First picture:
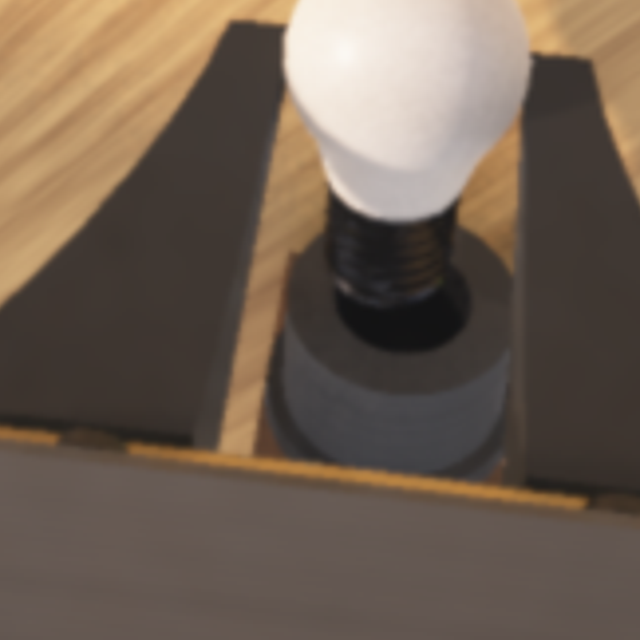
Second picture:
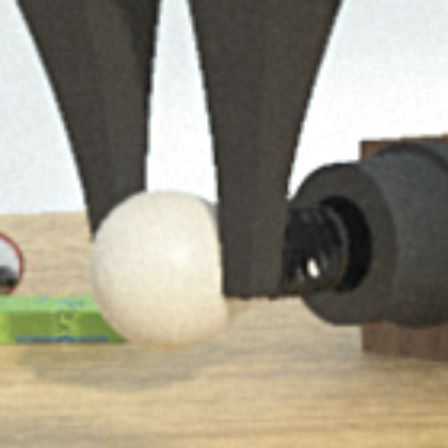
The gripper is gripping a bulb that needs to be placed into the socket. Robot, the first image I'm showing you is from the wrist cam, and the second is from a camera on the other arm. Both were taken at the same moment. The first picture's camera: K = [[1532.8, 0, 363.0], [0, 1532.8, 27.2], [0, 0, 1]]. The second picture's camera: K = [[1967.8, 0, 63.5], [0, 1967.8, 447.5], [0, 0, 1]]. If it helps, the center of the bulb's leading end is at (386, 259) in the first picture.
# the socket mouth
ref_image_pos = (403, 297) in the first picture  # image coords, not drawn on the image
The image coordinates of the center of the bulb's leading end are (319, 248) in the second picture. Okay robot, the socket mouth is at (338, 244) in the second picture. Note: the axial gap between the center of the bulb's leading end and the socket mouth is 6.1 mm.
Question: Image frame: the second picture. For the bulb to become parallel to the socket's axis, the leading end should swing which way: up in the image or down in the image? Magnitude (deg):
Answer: down, 1 degree

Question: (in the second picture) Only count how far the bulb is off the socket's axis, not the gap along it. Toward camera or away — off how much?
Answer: 2.2 mm toward the camera.

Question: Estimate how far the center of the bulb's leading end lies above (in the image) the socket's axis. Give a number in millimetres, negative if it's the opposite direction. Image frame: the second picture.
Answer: -0.2

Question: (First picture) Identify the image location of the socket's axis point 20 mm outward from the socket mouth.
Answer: (417, 172)

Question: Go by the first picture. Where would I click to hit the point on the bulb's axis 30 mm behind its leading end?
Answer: (408, 50)

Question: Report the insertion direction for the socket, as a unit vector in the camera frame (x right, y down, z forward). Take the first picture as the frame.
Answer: [-0.06, 0.75, 0.66]

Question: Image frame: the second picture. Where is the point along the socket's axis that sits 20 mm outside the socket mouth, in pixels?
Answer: (239, 256)

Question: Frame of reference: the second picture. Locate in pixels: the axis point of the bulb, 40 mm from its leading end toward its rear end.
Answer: (107, 278)

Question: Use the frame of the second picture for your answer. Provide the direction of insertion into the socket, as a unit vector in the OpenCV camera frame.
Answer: [0.82, -0.15, 0.56]

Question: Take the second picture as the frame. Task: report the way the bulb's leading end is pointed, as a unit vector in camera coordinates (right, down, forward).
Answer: [0.82, -0.16, 0.56]

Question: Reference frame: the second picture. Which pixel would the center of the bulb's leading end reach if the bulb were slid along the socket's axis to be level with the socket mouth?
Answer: (348, 244)

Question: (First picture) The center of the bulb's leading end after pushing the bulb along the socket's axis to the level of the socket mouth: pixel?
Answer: (382, 295)
